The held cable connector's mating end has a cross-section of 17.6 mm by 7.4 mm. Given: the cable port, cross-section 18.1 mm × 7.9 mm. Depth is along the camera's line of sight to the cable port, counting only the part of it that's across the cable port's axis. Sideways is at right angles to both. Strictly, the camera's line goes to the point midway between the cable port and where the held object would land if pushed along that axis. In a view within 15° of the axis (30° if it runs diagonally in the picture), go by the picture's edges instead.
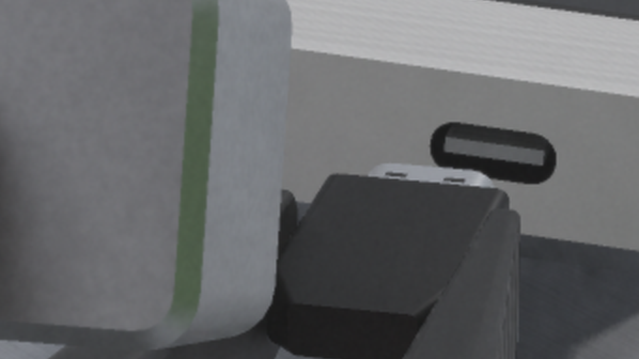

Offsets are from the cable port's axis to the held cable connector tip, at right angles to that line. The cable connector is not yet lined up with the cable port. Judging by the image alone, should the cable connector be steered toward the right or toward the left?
Toward the right
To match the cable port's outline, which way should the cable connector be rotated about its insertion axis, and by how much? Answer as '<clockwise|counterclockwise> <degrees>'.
clockwise 3
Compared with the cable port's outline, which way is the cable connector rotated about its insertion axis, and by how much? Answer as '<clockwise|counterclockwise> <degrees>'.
counterclockwise 3
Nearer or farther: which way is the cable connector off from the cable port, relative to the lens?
Nearer
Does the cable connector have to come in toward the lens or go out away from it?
out
